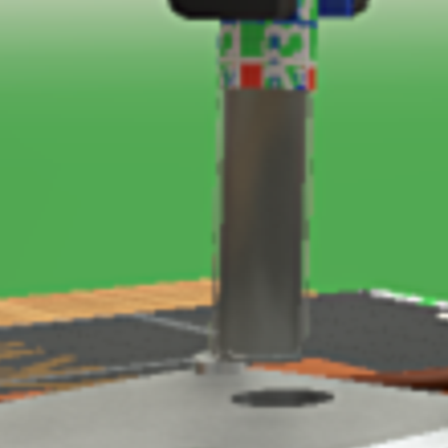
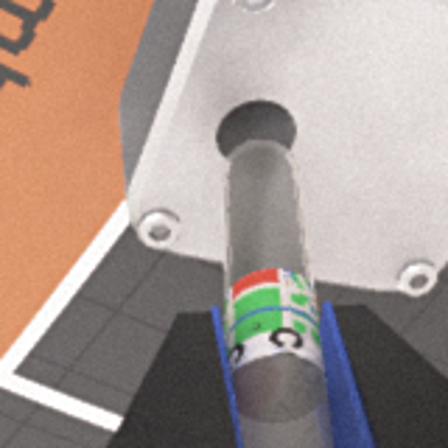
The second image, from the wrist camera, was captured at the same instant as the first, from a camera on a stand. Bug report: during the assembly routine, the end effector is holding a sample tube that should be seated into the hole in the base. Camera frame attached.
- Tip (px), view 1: [257, 360]
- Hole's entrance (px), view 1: [282, 397]
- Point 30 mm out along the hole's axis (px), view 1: [276, 106]
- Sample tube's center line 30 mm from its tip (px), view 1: [266, 68]
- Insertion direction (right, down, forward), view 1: [0.02, 0.99, 0.16]
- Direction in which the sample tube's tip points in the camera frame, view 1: [-0.03, 1.00, 0.08]
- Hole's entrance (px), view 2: [256, 135]
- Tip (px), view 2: [259, 168]
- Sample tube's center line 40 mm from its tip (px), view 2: [276, 377]
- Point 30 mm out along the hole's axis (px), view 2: [294, 276]
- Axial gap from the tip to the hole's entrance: 3.8 mm
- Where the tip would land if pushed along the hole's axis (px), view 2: [255, 152]
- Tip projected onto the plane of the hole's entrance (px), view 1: [258, 396]
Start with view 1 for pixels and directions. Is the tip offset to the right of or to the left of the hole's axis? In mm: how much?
Left, 2.5 mm
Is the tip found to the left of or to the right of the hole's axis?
Left
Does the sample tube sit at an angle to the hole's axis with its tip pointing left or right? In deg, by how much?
Left, 3 degrees
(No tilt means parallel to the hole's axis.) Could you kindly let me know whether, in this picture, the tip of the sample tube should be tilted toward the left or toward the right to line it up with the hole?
The tip should be tilted toward the right.
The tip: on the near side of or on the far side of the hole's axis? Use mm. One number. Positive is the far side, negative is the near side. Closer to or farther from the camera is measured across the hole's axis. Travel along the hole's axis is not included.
1.3
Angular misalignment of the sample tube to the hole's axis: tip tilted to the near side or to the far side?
Near side
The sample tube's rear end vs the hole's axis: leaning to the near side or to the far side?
Far side
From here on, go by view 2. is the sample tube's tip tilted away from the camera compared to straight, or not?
yes
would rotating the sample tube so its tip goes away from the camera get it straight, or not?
no
